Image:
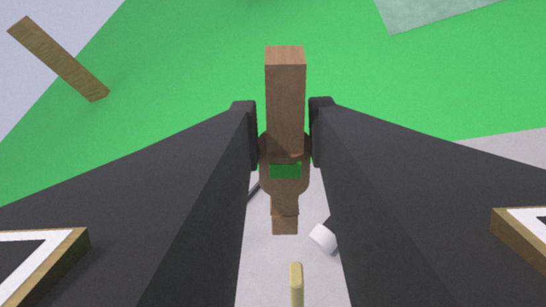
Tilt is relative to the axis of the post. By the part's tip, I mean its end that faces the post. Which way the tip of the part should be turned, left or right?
It should be turned to the right.
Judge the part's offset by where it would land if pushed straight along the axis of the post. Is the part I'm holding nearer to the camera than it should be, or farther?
It's farther than it should be.
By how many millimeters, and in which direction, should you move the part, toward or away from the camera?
17.6 mm toward the camera
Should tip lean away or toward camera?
away
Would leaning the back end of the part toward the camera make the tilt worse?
No
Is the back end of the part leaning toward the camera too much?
No
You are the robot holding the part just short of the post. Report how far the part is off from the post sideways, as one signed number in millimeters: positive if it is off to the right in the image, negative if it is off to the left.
-3.6 mm
